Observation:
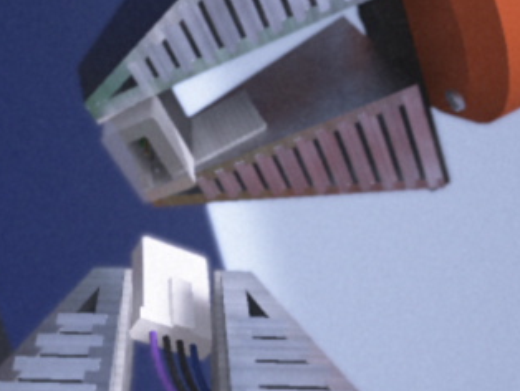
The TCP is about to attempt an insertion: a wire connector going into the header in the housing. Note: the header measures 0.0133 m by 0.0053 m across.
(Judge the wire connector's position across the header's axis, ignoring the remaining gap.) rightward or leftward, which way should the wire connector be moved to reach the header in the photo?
leftward
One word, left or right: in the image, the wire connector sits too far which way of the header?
right
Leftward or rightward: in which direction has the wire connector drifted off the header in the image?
Rightward
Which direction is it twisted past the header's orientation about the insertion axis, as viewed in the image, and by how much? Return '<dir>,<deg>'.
counterclockwise,35.4
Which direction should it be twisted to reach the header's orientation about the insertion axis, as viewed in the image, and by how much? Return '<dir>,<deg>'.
clockwise,35.4
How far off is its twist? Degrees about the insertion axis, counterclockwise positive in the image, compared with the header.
+35.4
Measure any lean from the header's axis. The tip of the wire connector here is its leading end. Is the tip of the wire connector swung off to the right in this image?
No.
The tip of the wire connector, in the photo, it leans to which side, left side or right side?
left
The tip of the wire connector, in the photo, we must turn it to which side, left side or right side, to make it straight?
right
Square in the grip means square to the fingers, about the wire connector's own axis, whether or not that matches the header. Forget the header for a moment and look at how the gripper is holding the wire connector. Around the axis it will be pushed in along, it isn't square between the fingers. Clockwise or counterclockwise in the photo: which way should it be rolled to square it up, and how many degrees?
counterclockwise, 28.4 degrees
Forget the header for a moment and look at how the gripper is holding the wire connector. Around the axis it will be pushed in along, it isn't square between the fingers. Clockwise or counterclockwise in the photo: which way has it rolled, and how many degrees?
clockwise, 28.4 degrees
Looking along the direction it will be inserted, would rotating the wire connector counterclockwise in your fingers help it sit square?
Yes
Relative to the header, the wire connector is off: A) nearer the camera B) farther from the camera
A
